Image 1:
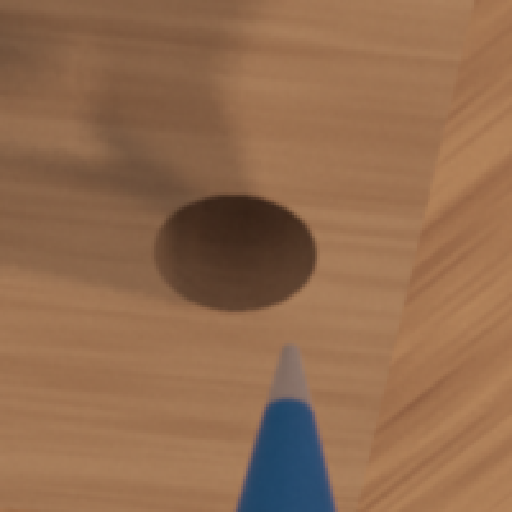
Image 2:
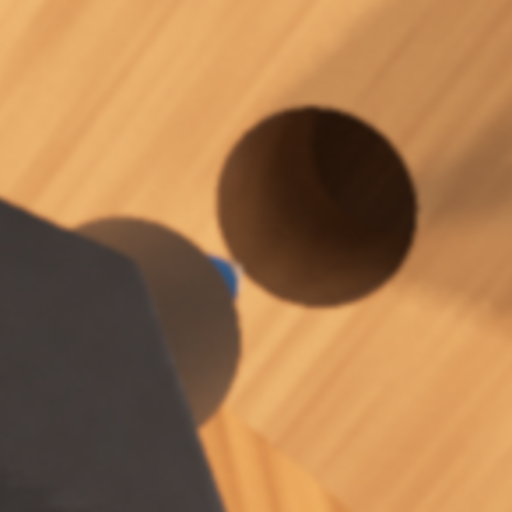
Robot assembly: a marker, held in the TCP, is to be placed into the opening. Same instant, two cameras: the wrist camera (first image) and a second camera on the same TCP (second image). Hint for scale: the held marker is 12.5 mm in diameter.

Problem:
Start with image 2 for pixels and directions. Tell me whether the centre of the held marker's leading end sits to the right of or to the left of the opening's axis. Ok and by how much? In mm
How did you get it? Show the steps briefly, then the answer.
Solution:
Leading end at (231, 271), opening at (315, 207)
Gap along the axis ≈ 7.3 mm
Pushed straight in, it lands at (260, 251)
Its miss has a component of 54.0 px to the left
Scale that way ≈ 15.58 px/mm
Offset = 54.0 / 15.58 = 3.5 mm
=> Left, 3.5 mm
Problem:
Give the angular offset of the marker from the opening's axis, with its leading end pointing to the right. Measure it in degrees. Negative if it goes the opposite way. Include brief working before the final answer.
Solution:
Leading end at (231, 271)
10 mm back along its center line: (186, 298)
If it were straight, that would be at (188, 303)
The difference has a component of 1.5 px to the left
At about 17.01 px/mm, that's 1.5 / 17.01 = 0.1 mm
Its back end leans asin(0.1 / 10) = 1° that way, so its leading end points to the right
=> 1
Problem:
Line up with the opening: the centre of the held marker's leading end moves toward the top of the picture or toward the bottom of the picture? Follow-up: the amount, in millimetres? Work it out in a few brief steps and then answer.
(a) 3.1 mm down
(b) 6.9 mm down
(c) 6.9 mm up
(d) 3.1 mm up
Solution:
Leading end at (231, 271), opening at (315, 207)
Gap along the axis ≈ 7.3 mm
Pushed straight in, it lands at (260, 251)
Its miss has a component of 47.6 px toward the bottom of the picture
Scale that way ≈ 15.58 px/mm
Offset = 47.6 / 15.58 = 3.1 mm
=> d
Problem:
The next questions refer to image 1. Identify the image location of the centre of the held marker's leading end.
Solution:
(290, 349)
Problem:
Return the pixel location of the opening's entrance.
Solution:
(235, 254)
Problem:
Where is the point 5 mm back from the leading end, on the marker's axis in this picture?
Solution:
(288, 410)
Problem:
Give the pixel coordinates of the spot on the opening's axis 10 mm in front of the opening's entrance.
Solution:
(231, 366)
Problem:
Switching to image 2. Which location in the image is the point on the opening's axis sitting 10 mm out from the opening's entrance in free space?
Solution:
(278, 233)
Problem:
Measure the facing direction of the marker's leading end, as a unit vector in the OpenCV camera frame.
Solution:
[0.38, -0.05, 0.92]
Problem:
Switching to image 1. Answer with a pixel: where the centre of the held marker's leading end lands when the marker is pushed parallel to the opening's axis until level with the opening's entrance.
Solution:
(290, 269)
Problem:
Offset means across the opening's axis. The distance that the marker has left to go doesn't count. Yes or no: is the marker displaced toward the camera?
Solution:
No
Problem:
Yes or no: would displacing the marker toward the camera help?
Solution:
Yes
